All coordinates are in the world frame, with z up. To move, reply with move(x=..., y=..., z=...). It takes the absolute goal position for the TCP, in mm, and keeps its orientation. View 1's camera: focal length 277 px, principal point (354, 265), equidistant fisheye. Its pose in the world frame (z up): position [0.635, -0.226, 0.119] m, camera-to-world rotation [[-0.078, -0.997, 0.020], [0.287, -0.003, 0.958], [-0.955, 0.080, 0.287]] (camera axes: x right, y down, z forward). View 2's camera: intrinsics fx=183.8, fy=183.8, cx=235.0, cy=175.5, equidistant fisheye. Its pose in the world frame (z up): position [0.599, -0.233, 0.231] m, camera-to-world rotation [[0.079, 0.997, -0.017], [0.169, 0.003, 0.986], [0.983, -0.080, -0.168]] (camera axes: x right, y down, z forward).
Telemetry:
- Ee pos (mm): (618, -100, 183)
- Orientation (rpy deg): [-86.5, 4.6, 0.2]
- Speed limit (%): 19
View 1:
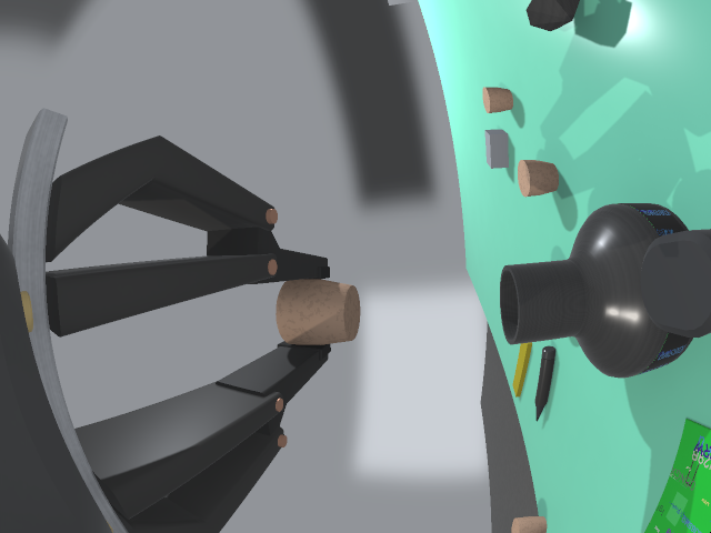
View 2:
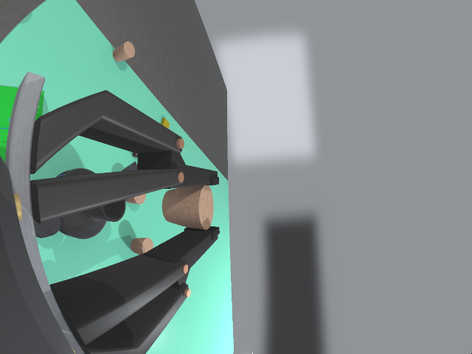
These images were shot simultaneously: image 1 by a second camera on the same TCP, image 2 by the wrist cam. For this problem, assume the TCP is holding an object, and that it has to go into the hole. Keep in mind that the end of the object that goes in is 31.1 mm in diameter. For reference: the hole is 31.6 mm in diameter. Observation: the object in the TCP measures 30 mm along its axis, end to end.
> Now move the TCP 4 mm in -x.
move(x=614, y=-100, z=183)
